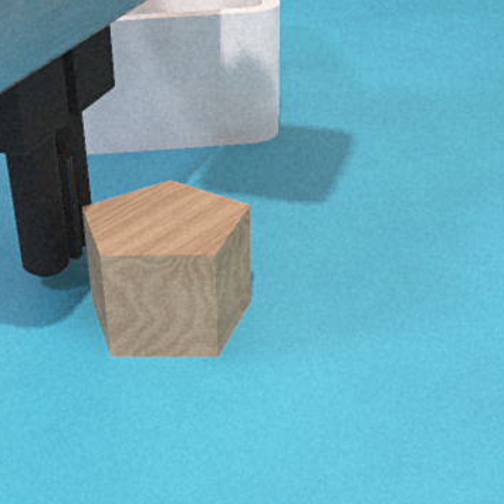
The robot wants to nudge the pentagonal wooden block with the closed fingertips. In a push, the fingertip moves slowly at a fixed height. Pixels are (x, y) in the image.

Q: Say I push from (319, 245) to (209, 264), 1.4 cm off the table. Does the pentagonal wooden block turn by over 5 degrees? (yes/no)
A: no
